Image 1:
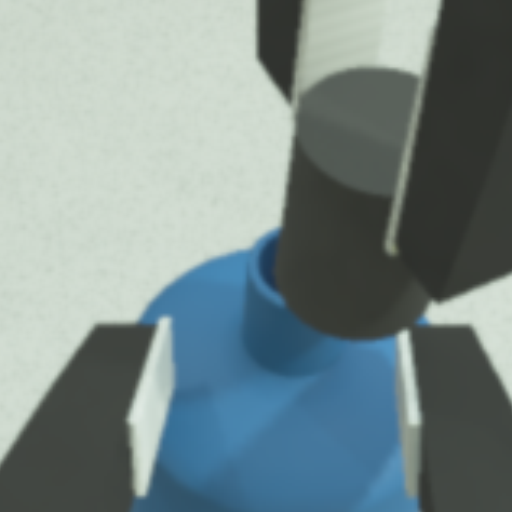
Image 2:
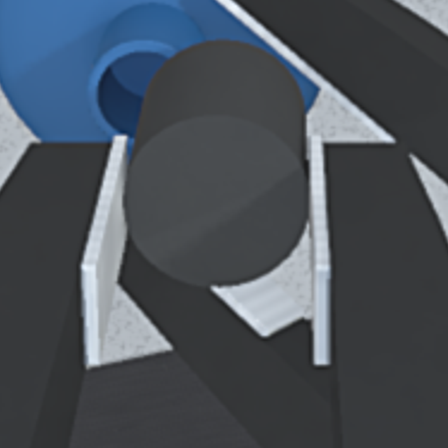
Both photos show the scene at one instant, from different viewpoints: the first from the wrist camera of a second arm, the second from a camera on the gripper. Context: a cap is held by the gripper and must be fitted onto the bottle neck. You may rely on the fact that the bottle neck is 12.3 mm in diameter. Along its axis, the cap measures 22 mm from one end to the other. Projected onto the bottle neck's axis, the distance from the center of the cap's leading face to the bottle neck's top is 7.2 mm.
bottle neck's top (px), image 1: (303, 264)
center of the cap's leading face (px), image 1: (354, 277)
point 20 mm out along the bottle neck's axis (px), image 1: (320, 136)
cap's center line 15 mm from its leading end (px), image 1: (375, 177)
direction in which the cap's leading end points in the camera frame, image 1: [-0.12, 0.65, 0.75]
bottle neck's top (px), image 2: (144, 96)
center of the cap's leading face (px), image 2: (223, 116)
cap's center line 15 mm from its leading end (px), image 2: (218, 174)
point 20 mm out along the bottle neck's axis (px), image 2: (127, 173)
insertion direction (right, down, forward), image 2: [0.00, -0.31, 0.95]
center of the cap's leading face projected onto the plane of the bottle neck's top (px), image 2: (226, 90)
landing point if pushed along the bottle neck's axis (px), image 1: (346, 319)

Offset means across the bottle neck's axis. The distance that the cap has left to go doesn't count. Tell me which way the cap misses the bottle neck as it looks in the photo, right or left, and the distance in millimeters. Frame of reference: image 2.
Right, 8.3 millimeters

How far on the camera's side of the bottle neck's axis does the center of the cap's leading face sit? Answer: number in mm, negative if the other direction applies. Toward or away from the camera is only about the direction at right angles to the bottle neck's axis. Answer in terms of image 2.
2.0

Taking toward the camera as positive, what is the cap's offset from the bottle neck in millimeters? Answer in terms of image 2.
2.0 mm

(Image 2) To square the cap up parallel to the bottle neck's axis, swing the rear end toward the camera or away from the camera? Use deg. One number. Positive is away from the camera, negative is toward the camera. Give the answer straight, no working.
1

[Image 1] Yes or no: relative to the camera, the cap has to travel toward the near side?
No
